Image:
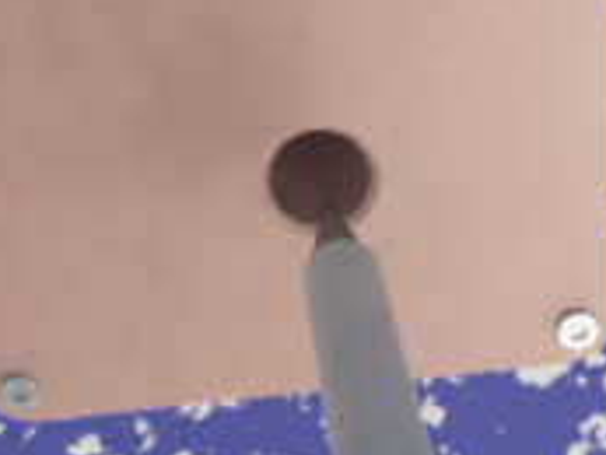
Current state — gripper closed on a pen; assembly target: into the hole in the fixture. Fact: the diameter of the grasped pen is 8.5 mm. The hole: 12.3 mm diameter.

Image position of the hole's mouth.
[319, 182]

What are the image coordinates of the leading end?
[327, 205]

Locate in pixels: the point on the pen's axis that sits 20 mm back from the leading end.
[346, 292]

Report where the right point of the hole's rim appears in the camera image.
[372, 176]

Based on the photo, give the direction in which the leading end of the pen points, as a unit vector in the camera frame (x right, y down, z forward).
[-0.06, -0.56, 0.83]

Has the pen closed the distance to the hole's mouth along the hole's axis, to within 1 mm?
No

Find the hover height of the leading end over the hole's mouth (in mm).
8.0

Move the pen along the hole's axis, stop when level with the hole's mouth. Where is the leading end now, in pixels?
[324, 176]

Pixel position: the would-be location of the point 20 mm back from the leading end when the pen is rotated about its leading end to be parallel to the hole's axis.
[336, 288]

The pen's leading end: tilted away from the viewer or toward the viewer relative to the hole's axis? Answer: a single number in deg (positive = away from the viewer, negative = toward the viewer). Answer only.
-1

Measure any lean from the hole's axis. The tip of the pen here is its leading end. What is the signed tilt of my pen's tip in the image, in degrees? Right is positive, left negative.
-3°

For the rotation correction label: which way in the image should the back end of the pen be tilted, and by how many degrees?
Left, 3°

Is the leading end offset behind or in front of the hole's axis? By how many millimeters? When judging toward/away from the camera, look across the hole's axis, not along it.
0.6 mm in front
